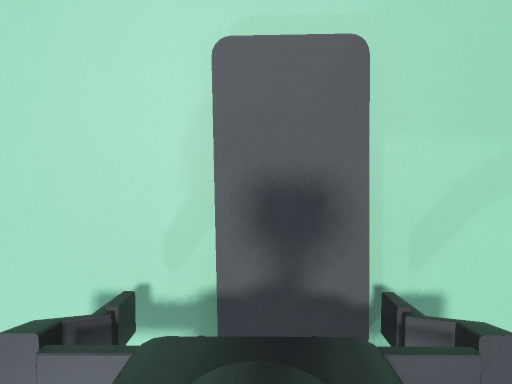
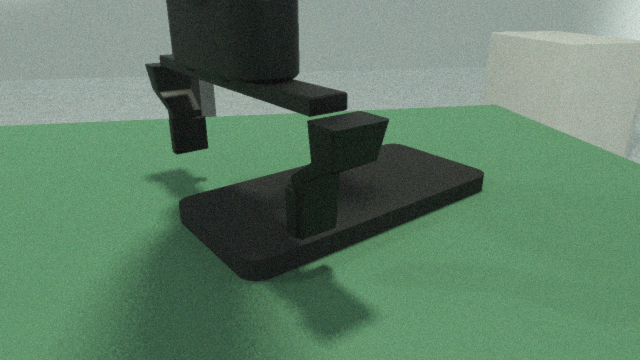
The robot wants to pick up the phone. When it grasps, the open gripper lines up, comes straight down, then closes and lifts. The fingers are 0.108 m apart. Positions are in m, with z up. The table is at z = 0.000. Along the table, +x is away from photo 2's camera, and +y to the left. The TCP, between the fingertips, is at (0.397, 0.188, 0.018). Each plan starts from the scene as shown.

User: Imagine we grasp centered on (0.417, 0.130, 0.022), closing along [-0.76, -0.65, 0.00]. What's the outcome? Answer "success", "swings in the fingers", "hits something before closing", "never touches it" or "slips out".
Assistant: never touches it

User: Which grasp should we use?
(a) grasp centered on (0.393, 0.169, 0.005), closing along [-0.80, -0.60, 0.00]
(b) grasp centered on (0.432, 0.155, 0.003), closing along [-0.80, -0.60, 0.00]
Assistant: (a)

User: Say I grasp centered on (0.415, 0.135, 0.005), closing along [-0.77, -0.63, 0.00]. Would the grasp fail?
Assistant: No

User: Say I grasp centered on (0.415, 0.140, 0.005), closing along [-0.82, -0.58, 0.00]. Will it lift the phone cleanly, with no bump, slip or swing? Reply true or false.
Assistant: true

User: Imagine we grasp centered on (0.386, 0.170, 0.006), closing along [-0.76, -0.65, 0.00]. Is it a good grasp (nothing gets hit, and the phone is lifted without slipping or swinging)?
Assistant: Yes.
